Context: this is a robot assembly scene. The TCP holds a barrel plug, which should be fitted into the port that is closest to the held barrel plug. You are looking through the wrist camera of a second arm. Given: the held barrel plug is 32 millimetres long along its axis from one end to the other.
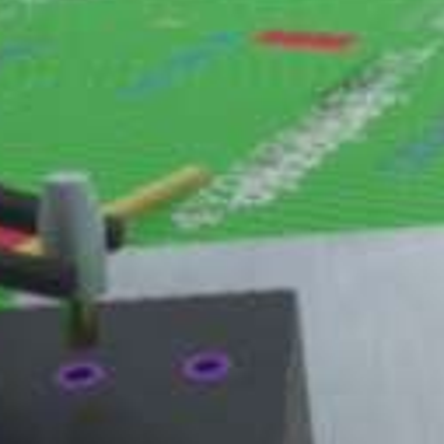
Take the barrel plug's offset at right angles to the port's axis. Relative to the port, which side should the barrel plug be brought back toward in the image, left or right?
Left
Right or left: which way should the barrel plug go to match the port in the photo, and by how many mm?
Left, 1.6 mm
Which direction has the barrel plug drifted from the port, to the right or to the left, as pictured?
It has drifted to the right.
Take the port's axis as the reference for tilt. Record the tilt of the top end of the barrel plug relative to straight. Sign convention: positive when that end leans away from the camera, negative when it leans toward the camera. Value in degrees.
6°
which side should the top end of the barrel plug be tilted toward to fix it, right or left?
left
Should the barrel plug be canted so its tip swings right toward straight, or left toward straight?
Right
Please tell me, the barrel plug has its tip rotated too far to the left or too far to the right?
Too far to the left.
